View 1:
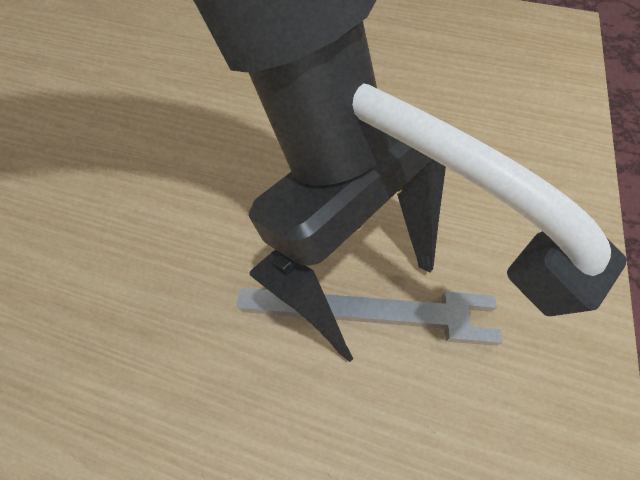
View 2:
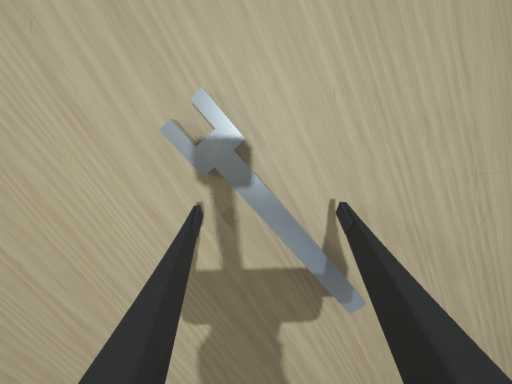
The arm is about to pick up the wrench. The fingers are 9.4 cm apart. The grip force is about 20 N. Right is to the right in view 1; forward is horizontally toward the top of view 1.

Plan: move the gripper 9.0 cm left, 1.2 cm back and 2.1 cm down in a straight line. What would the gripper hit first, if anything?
The table
